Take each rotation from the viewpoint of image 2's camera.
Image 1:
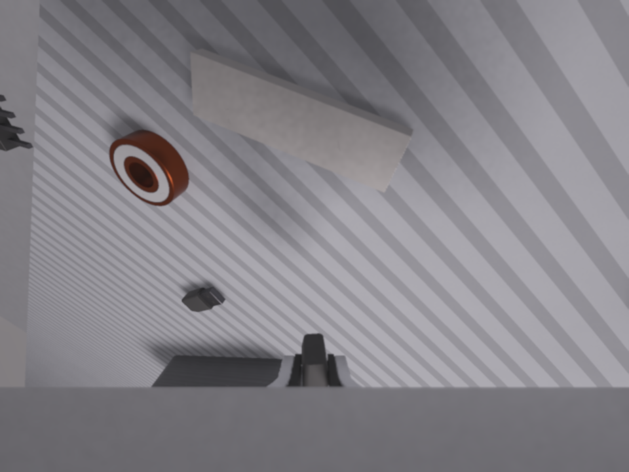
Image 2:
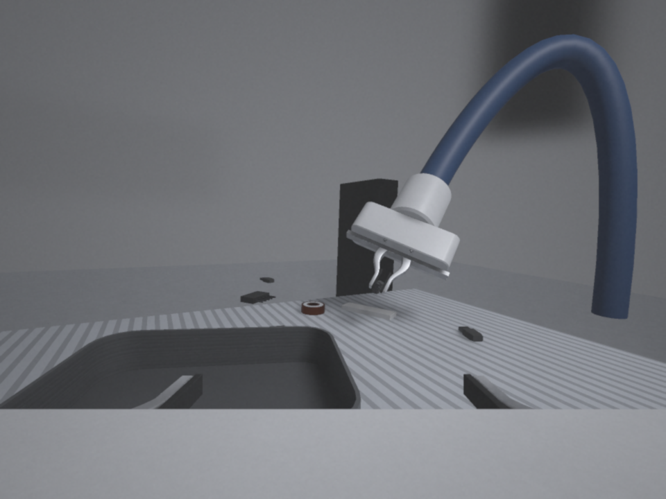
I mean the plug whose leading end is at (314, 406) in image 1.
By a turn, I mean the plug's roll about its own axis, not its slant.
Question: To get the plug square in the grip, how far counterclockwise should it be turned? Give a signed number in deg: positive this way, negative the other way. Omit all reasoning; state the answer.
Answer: 4
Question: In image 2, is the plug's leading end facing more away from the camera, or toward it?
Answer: Toward
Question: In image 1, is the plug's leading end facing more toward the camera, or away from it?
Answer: Away
